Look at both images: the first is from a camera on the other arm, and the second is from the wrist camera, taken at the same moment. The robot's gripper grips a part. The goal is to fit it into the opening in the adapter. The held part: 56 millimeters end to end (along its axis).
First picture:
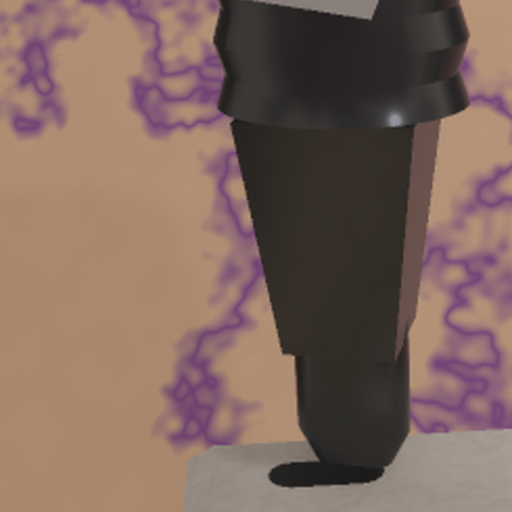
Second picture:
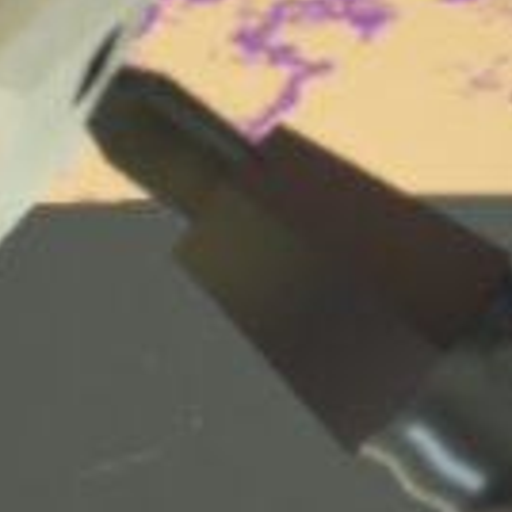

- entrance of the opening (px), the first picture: [326, 472]
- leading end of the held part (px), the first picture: [355, 457]
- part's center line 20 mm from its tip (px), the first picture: [345, 180]
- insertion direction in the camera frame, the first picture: [0.04, 0.95, 0.31]
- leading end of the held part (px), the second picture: [103, 94]
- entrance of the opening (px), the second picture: [96, 66]
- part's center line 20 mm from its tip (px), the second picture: [366, 301]
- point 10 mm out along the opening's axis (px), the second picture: [231, 168]
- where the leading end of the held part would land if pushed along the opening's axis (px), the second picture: [89, 83]
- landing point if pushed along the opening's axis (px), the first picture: [355, 471]

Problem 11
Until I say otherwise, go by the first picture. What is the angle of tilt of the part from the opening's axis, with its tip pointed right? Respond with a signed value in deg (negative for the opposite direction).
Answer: 0.0

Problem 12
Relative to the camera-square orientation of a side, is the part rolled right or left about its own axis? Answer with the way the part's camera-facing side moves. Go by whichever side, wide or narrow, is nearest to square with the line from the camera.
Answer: left

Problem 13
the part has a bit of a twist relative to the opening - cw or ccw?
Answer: cw

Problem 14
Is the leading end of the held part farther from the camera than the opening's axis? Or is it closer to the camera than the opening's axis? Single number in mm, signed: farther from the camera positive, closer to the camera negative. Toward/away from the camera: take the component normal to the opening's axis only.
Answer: 0.0

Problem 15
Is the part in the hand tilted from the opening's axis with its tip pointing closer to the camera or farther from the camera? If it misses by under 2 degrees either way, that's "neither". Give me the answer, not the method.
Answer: neither

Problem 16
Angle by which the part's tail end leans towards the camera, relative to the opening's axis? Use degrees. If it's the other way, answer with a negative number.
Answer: +0.2
